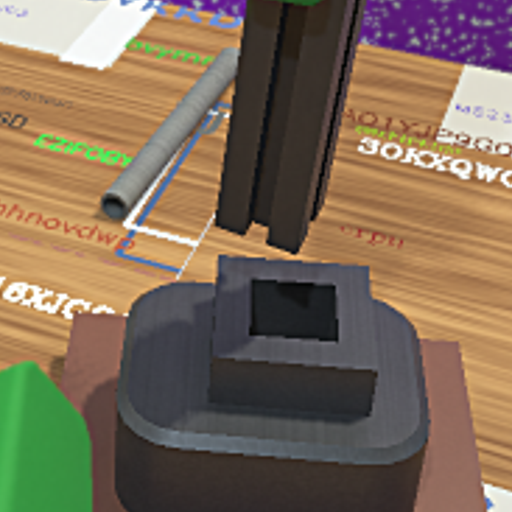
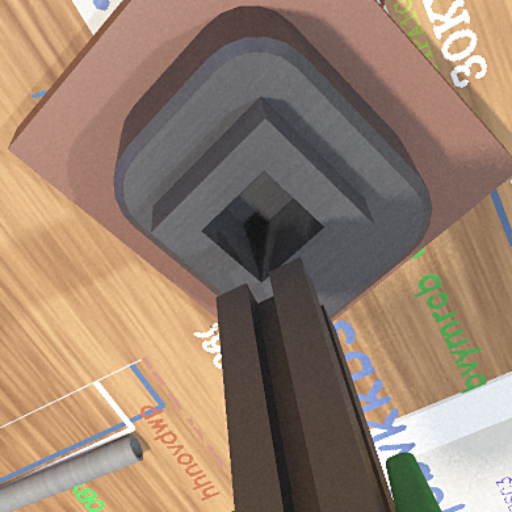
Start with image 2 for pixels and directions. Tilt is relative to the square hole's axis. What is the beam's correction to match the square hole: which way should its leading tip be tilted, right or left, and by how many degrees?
Right, 2 degrees
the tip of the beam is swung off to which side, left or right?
left
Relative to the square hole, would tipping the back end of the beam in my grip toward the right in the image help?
No
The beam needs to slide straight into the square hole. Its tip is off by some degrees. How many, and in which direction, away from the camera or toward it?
5 degrees, away from the camera.
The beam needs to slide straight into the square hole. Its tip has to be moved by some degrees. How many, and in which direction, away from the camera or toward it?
5 degrees, toward the camera.
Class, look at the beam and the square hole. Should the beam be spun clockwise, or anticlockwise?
anticlockwise
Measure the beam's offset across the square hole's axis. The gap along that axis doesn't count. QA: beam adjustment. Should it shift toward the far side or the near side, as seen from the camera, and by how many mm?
Near side, 6.9 mm
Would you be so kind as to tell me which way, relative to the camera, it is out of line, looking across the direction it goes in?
Away from the camera
